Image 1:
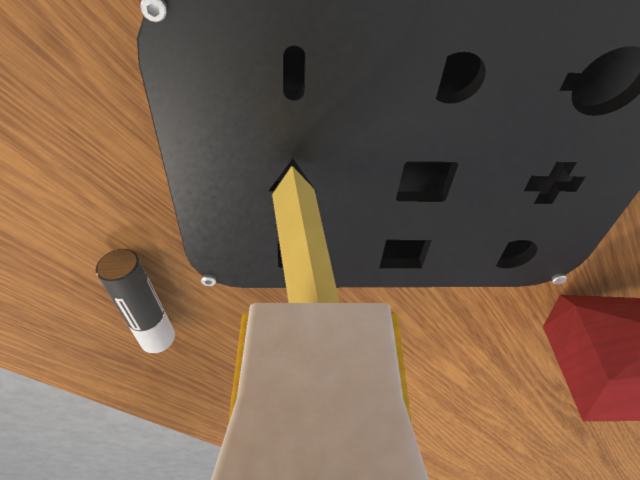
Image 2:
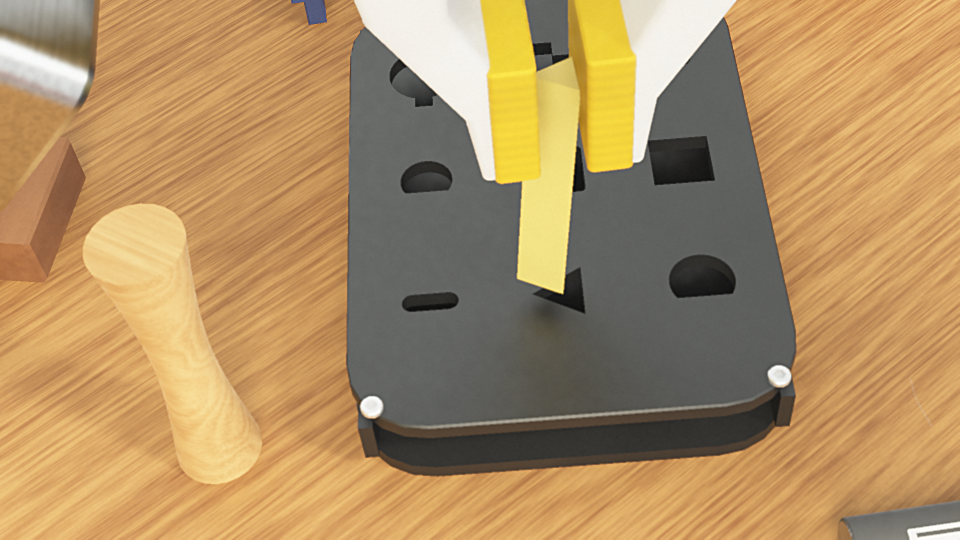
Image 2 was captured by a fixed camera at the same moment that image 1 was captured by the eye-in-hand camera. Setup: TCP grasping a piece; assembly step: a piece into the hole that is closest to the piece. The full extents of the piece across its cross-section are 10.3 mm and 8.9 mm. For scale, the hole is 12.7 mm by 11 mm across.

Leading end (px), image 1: x=292, y=183
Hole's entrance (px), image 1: x=292, y=181
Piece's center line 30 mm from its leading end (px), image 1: x=313, y=292
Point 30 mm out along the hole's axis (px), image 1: x=293, y=276
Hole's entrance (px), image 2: x=565, y=291
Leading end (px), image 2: x=545, y=276
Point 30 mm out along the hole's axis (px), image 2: x=563, y=201
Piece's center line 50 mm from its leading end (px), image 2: x=559, y=87
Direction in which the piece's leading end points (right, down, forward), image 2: [-0.02, 0.71, 0.71]
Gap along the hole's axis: 5.7 mm
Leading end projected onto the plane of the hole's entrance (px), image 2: x=546, y=292
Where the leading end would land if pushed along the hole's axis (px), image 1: x=292, y=168
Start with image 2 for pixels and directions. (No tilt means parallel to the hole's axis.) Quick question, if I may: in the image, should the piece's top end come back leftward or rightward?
It should come back 5° leftward.
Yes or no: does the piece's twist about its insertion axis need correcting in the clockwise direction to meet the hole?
Yes
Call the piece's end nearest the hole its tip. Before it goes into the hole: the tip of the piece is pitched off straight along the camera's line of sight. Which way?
Toward the lens
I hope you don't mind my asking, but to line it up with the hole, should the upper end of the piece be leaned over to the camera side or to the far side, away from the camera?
Camera side
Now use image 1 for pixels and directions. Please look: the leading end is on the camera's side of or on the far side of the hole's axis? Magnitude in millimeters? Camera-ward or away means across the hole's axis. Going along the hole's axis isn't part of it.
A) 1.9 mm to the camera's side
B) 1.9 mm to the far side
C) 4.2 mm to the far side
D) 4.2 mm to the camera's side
D
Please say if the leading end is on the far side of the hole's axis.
No
